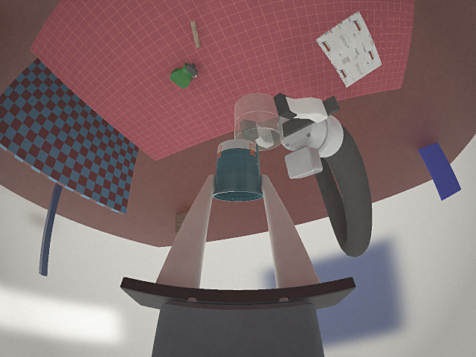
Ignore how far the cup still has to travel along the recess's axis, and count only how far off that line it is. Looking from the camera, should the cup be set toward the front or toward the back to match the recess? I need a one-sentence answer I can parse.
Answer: It should be set toward the back.
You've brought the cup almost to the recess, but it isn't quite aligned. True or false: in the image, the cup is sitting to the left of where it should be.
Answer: True
